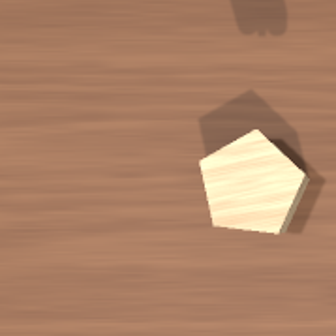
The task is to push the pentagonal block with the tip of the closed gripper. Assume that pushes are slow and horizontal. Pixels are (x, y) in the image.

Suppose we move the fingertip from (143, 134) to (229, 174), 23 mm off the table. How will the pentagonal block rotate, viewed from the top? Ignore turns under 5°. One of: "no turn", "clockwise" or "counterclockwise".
no turn
